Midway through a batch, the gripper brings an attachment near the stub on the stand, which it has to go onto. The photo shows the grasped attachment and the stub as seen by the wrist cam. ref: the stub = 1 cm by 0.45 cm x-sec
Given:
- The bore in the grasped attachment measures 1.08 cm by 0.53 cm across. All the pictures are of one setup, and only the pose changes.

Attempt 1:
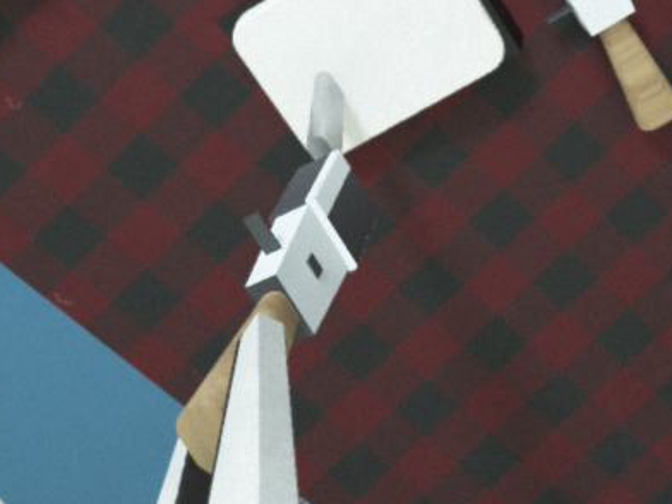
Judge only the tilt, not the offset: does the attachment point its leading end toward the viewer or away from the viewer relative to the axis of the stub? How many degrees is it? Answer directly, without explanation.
Away, 1°
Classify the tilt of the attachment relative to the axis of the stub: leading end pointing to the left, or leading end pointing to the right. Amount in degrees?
Right, 12°
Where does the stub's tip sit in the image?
[323, 155]
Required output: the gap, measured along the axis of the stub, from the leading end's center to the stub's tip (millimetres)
8.4 mm

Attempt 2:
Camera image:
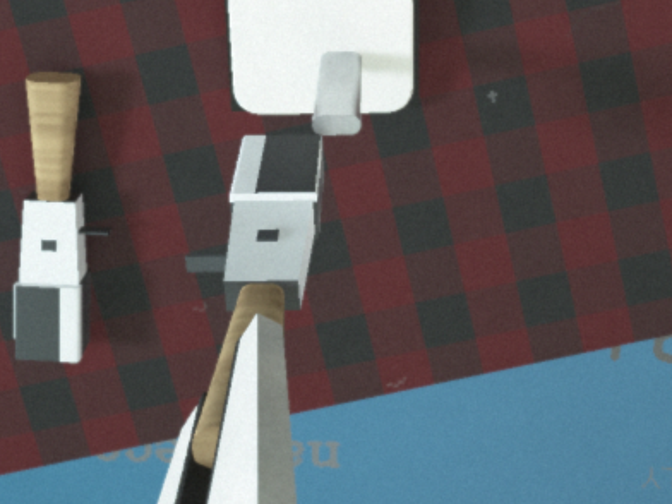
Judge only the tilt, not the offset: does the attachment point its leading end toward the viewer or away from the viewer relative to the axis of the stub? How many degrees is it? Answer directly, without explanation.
Toward, 5°
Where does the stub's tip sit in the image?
[336, 125]
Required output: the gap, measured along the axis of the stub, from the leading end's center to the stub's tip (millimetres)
2.7 mm

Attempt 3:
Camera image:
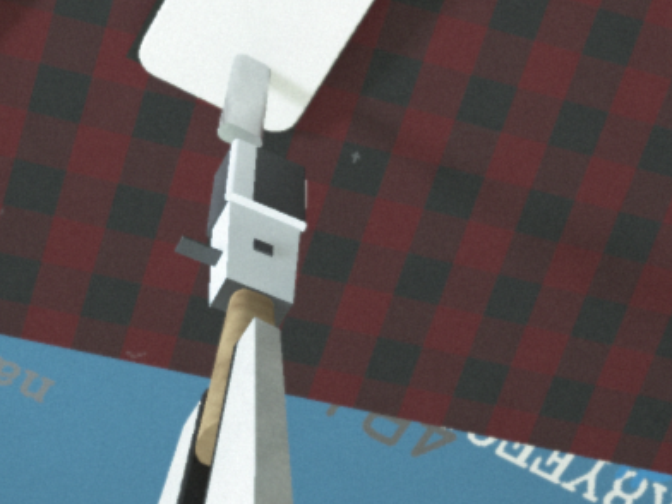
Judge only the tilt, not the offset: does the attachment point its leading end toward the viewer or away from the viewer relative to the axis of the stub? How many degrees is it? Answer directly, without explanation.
Away, 1°
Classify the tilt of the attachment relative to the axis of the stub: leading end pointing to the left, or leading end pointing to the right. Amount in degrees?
Left, 2°
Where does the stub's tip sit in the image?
[239, 137]
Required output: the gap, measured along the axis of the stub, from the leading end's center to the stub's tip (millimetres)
9.5 mm
